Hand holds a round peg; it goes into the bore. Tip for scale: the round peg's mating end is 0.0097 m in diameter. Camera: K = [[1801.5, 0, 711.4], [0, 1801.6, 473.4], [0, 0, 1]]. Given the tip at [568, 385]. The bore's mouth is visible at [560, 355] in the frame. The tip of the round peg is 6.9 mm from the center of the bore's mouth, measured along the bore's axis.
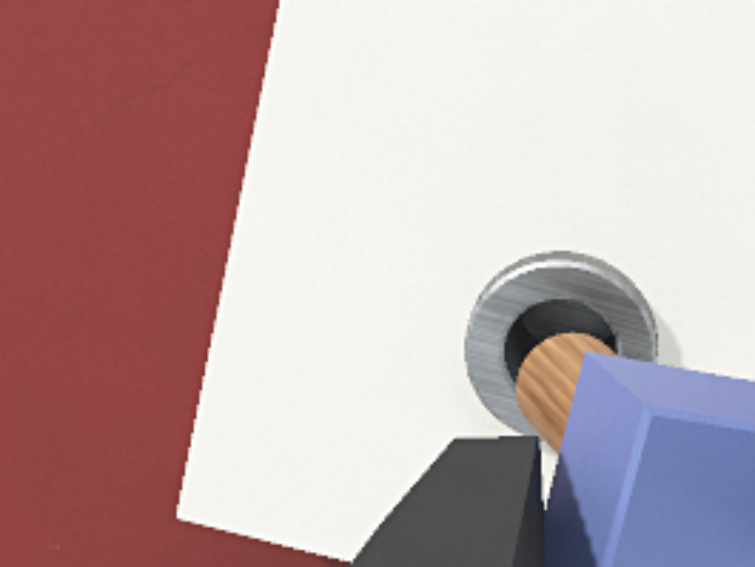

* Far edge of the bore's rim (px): [551, 407]
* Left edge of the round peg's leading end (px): [516, 381]
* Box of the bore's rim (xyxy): [503, 301, 617, 408]
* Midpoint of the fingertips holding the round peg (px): [692, 492]
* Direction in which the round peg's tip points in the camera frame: [-0.37, -0.34, 0.87]
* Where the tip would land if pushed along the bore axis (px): [572, 359]
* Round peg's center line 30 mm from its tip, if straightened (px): [546, 526]
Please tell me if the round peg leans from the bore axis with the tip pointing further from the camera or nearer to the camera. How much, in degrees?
Further, 6 degrees
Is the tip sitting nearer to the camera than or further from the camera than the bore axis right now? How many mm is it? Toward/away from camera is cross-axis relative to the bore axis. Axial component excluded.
Further, 0.2 mm
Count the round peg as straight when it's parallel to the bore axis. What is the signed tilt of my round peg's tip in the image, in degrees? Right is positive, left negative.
-20°
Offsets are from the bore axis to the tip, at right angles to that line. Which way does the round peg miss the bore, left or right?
right
